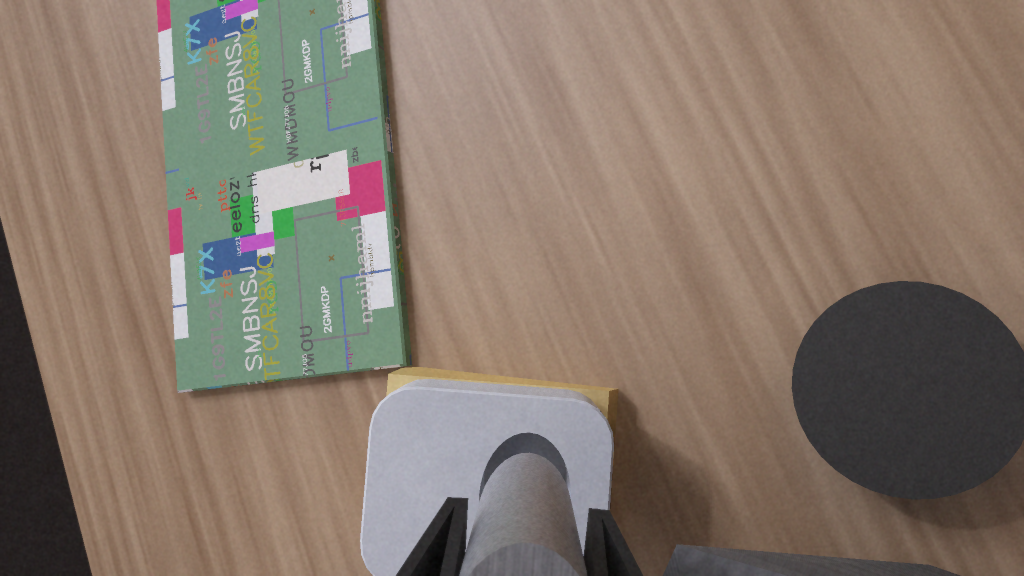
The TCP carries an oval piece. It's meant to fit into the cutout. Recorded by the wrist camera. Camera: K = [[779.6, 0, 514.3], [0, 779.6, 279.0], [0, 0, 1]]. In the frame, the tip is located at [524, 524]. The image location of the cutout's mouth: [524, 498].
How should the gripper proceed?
It's lined up and straight, so guide it straight in.

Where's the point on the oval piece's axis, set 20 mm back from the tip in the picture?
[523, 561]

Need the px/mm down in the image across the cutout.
5.2

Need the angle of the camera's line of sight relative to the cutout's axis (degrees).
13 deg

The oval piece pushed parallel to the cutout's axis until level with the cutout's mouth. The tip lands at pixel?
[524, 498]

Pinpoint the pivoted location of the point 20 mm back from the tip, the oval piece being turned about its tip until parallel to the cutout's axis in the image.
[524, 561]
